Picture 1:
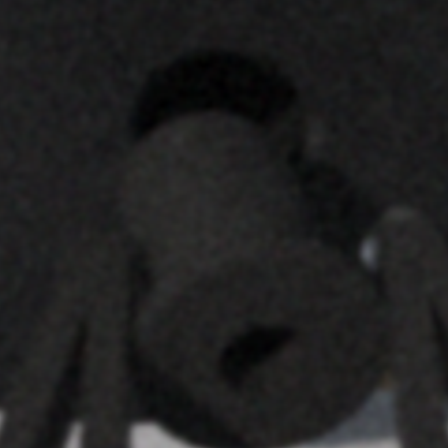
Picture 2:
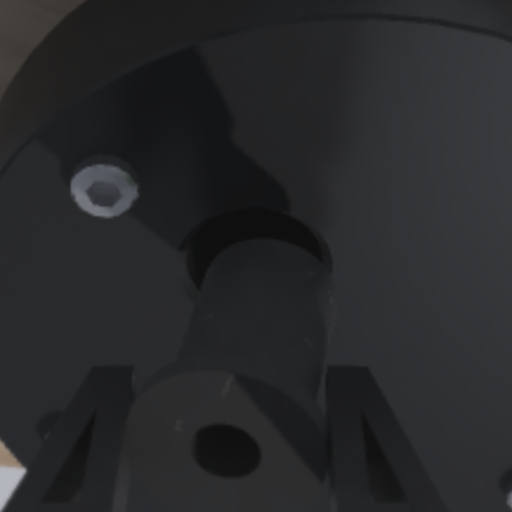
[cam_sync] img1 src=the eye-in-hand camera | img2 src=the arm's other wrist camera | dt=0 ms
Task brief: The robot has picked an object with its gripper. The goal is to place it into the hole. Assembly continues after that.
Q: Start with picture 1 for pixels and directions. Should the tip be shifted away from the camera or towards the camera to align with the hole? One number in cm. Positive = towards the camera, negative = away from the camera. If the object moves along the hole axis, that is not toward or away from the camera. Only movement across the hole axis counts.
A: 0.14
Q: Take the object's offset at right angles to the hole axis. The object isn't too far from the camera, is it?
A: Yes, it is.
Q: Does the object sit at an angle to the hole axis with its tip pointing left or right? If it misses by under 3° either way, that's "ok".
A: Left
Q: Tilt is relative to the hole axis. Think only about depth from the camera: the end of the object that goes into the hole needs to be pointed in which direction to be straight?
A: Away from the camera
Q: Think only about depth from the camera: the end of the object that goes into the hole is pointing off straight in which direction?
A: Toward the camera
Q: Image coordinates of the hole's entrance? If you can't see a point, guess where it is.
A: (223, 135)
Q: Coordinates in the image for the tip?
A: (204, 183)
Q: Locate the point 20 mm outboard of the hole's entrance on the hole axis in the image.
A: (226, 267)
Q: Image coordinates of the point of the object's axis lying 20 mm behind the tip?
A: (260, 349)
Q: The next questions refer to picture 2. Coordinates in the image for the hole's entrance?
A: (254, 267)
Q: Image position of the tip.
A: (270, 295)
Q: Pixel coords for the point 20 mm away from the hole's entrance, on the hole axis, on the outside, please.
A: (253, 426)
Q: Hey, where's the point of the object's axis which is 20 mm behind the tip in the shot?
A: (228, 441)
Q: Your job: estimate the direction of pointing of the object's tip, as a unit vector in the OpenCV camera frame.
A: [0.17, -0.64, 0.75]
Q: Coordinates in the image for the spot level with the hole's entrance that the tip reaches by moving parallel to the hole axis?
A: (270, 256)
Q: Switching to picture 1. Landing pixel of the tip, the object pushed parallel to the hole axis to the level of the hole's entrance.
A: (204, 152)
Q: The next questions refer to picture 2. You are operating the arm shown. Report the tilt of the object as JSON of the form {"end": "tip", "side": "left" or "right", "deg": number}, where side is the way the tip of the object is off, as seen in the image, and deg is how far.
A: {"end": "tip", "side": "right", "deg": 9.9}
